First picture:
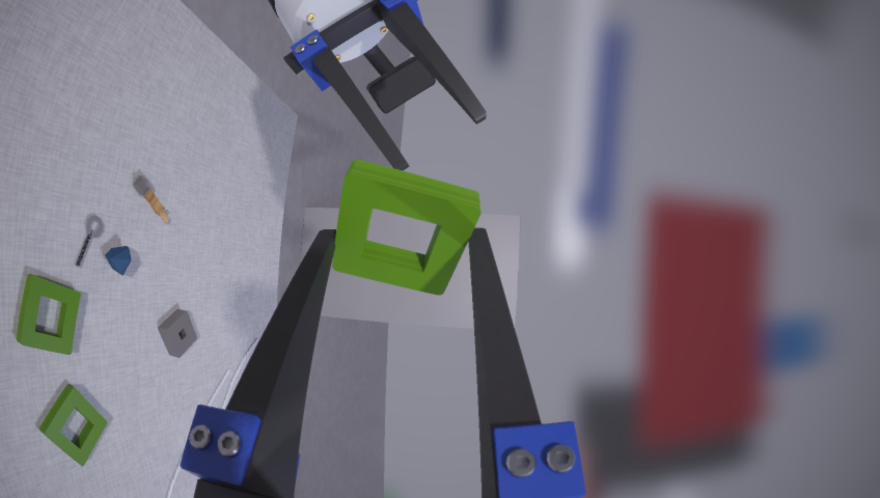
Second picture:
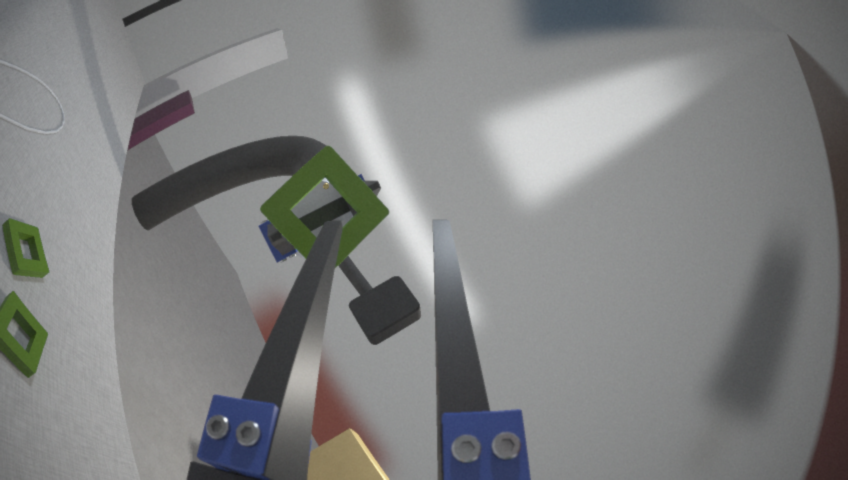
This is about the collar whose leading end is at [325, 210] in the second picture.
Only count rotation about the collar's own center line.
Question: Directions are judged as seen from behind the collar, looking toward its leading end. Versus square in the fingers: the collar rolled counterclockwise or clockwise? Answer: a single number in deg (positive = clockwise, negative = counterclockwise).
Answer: 17
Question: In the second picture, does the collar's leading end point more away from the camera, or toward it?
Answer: Toward
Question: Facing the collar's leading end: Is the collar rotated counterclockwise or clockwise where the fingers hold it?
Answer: Counterclockwise
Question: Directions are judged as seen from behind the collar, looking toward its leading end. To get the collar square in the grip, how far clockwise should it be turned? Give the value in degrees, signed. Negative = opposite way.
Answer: -17
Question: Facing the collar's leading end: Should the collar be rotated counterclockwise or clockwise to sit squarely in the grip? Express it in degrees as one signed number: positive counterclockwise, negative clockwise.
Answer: -17
